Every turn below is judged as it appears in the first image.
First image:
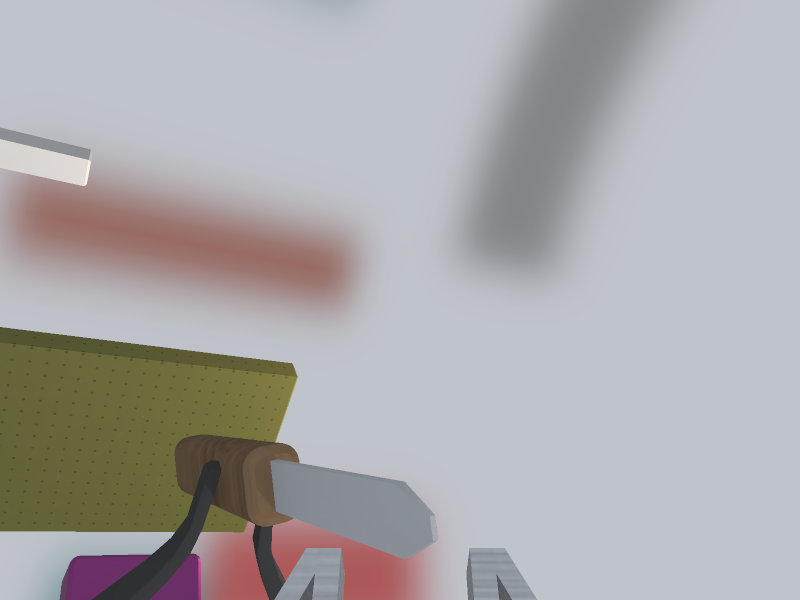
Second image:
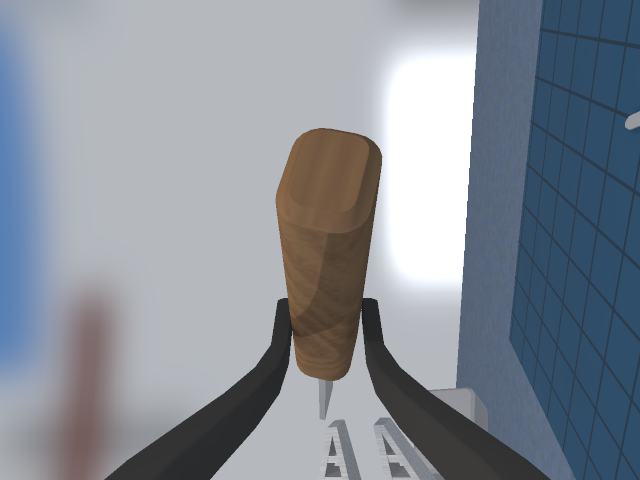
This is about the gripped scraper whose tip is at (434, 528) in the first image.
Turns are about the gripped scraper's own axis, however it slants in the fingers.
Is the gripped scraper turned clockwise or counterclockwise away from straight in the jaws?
counterclockwise
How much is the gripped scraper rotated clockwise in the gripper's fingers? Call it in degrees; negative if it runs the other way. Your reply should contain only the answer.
-14
